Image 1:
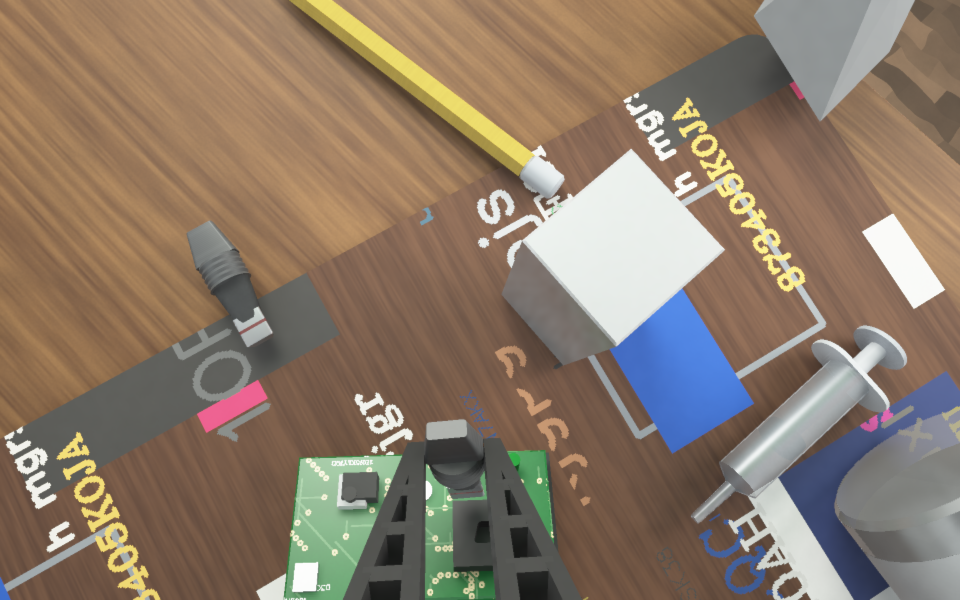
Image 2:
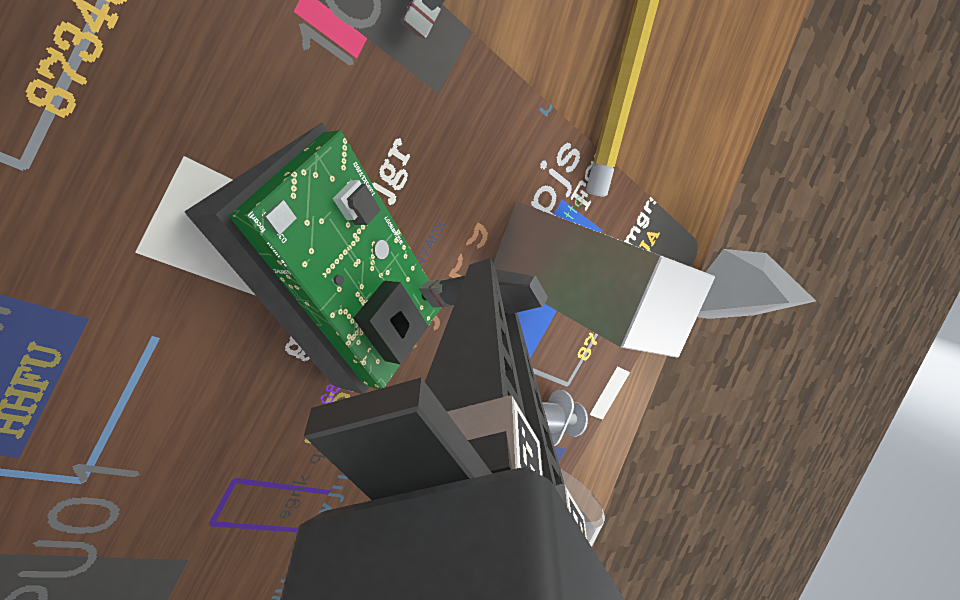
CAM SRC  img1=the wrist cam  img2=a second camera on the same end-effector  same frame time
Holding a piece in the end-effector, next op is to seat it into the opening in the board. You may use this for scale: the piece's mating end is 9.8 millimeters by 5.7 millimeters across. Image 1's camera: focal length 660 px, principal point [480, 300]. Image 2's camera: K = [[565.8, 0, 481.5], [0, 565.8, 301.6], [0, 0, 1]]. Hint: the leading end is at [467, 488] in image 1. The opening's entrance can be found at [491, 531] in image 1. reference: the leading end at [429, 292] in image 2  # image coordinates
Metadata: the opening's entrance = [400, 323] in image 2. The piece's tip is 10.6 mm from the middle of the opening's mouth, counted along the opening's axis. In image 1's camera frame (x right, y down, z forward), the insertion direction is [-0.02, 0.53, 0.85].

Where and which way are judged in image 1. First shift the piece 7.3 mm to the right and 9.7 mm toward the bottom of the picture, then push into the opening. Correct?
No. Swing the piece's back end 6° to the right, pivoting on its leading end. Then make that move, and guide it straight in.

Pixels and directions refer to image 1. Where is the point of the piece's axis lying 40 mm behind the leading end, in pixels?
[449, 438]

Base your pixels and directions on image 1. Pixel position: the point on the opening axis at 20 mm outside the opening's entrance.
[493, 514]

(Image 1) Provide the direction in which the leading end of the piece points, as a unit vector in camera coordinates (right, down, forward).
[0.09, 0.54, 0.84]

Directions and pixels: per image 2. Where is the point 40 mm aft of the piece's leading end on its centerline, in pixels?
[523, 291]

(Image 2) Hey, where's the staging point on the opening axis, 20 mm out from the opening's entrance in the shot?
[443, 330]

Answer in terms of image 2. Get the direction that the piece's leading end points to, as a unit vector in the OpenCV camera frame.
[-0.76, 0.00, 0.65]

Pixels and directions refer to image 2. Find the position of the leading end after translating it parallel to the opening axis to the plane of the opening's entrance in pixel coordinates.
[407, 290]

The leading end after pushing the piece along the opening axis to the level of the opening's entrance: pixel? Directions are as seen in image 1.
[467, 498]

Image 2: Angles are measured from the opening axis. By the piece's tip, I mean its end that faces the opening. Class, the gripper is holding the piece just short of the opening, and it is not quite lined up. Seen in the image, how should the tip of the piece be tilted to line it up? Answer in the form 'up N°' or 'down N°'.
up 4°

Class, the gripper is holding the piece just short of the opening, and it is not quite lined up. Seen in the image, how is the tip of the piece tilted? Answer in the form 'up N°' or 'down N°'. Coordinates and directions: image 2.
down 4°
